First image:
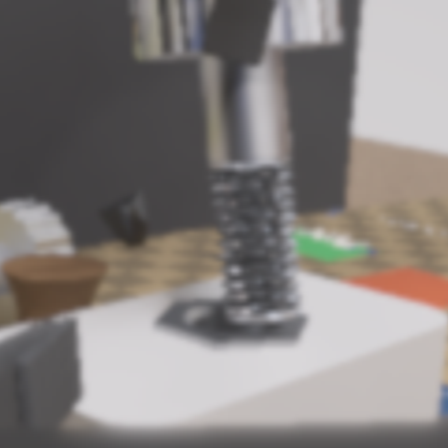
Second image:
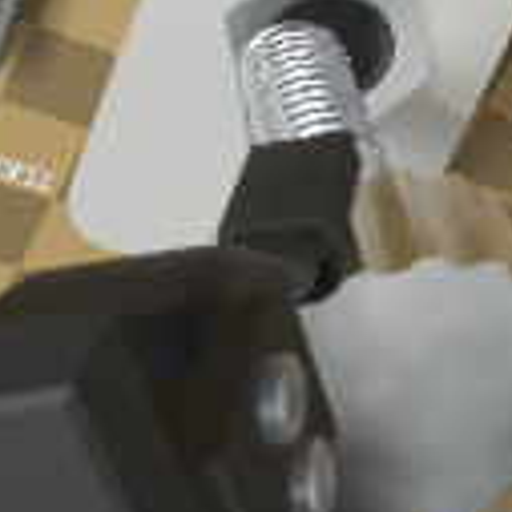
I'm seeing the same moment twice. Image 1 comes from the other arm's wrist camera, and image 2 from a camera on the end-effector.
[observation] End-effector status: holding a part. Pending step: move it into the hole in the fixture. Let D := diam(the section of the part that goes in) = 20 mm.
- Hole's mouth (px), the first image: [233, 318]
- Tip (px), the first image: [263, 314]
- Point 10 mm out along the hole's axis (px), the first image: [235, 278]
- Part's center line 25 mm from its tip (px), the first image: [254, 211]
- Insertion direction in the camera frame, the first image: [-0.07, 0.95, 0.30]
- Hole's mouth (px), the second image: [329, 49]
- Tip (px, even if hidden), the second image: [291, 65]
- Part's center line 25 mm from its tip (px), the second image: [314, 146]
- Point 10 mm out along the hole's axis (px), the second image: [330, 77]
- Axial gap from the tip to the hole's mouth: 1.7 mm
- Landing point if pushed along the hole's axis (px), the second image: [291, 60]
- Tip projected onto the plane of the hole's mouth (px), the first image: [263, 320]
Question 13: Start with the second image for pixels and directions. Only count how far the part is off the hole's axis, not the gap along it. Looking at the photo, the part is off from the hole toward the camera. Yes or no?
No
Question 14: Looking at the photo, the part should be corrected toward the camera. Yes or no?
Yes
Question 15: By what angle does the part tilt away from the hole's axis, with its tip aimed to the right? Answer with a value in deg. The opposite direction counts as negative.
-10
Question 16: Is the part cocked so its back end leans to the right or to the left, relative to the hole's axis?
Right
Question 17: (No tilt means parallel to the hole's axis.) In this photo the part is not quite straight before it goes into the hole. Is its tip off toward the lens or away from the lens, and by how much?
Toward the lens, 2°
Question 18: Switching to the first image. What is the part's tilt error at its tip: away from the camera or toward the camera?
The tip is off by 5° toward the camera.
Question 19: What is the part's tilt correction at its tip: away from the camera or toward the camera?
The tip needs 5° away from the camera.
